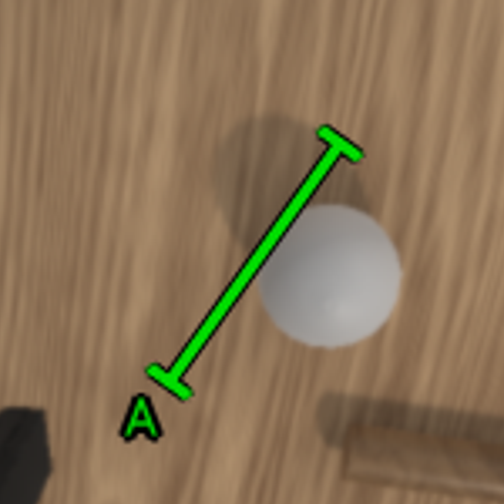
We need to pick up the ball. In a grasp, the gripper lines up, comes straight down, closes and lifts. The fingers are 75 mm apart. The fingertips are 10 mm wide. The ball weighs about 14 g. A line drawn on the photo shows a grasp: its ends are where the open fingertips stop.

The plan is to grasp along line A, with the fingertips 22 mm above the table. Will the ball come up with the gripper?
No.
